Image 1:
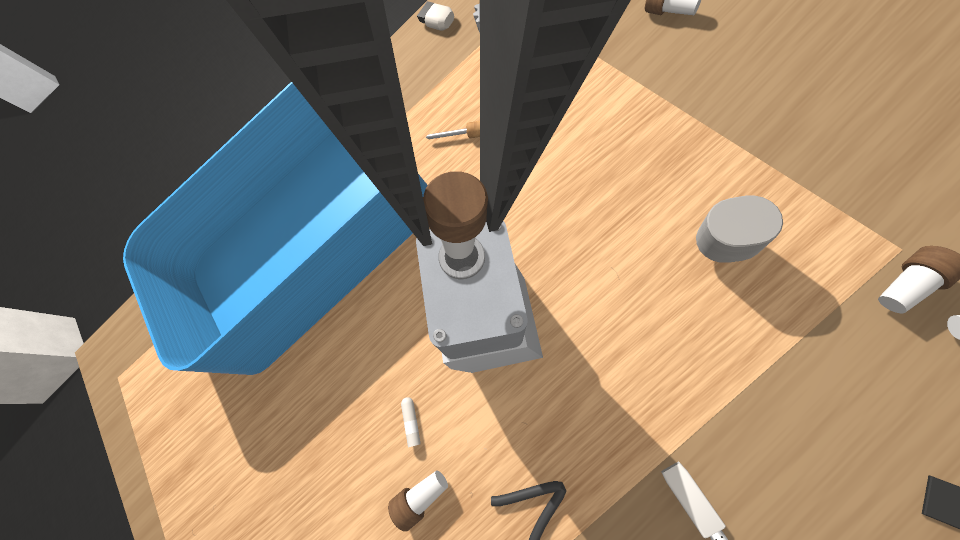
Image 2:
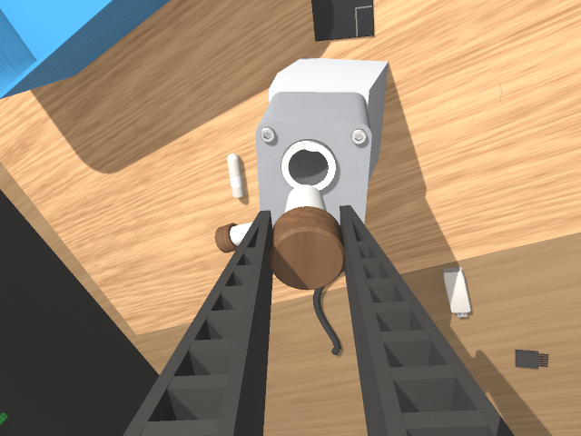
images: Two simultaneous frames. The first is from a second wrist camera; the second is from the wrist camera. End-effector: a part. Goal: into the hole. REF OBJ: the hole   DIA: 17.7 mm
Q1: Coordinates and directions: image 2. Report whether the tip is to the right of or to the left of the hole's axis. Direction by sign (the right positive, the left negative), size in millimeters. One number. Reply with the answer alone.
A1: 1
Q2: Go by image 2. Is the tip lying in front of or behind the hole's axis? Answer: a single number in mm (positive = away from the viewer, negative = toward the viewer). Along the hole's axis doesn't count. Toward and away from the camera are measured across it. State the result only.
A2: 4
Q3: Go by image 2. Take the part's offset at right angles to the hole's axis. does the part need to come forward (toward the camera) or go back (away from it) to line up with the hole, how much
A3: forward, 4 mm
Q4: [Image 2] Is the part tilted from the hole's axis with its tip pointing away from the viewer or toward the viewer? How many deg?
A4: away, 2 deg
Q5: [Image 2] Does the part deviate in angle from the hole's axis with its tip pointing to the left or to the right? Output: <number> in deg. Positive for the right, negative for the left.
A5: -5
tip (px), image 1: x=458, y=245
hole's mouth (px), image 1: x=461, y=255
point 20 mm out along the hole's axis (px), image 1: x=457, y=240
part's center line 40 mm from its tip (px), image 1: x=455, y=199
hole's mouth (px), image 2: x=308, y=167
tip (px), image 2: x=305, y=200
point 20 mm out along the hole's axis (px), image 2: x=305, y=188
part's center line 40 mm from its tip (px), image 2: x=307, y=258
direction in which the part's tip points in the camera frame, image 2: [0.02, -0.49, 0.87]
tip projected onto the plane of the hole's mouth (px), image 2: x=309, y=176
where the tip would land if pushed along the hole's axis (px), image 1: x=463, y=262
